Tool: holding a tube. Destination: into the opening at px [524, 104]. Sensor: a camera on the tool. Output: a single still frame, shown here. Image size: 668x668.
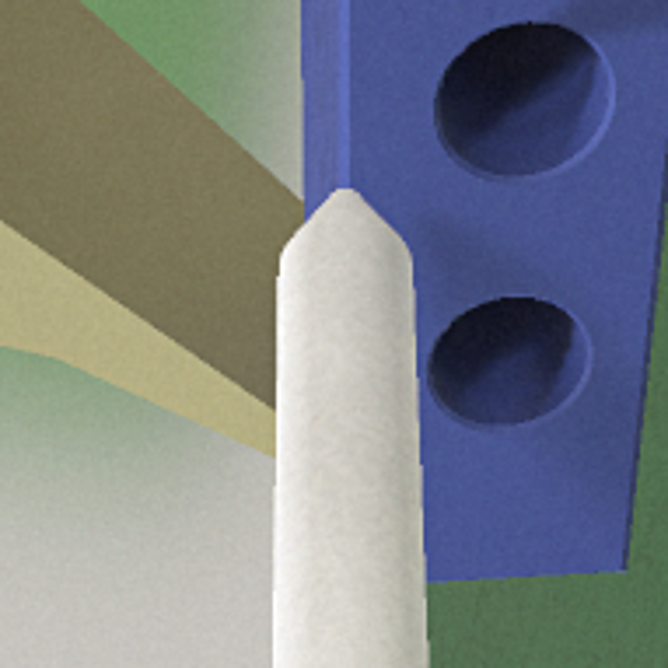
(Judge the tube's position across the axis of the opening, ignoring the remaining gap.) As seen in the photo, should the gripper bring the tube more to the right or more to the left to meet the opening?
It should bring it more to the right.
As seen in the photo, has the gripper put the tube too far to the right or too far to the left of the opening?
It has put it too far to the left.
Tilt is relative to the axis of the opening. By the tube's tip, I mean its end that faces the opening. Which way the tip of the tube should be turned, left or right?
It should be turned to the left.
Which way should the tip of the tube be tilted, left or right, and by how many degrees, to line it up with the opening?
Left, 4 degrees
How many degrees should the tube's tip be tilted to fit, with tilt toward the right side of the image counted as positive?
-4°
